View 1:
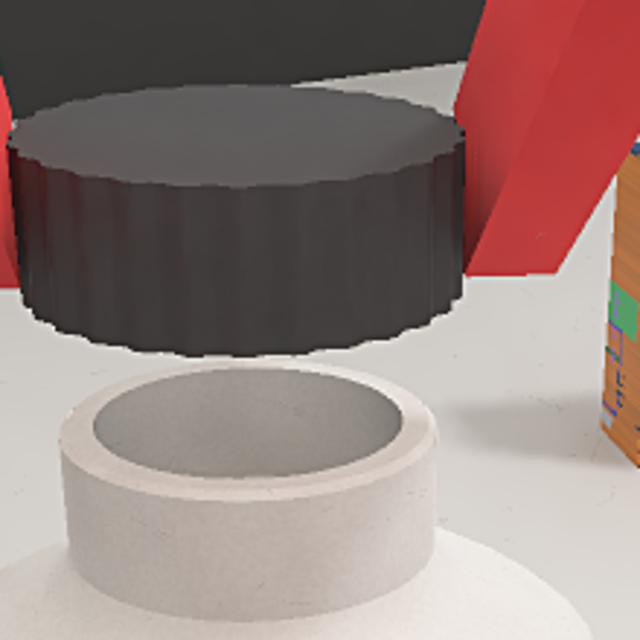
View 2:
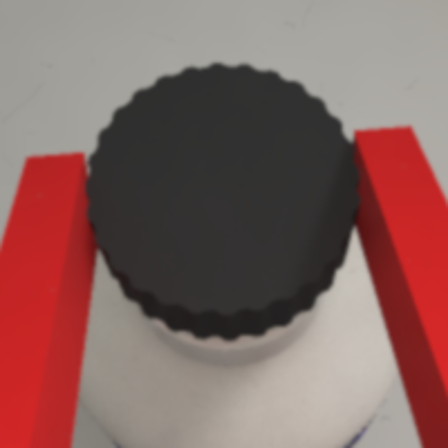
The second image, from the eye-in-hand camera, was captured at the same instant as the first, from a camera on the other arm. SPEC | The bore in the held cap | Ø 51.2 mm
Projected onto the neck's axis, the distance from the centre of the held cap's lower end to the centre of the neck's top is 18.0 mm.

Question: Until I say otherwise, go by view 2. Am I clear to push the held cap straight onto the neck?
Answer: Yes. It's lined up and straight, so guide it straight on.
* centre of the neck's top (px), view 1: (248, 419)
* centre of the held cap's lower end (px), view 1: (243, 286)
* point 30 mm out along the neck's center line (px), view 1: (240, 190)
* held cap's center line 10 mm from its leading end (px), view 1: (240, 207)
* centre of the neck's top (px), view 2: (227, 245)
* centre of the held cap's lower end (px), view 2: (224, 217)
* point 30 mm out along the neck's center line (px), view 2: (223, 194)
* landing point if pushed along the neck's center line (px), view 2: (227, 245)
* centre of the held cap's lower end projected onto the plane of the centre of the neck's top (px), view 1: (248, 419)

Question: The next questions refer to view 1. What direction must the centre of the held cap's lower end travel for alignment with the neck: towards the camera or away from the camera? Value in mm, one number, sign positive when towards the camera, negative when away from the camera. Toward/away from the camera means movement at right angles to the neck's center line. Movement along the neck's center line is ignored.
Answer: 0.0

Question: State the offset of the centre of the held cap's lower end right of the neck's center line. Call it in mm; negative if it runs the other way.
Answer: 0.0
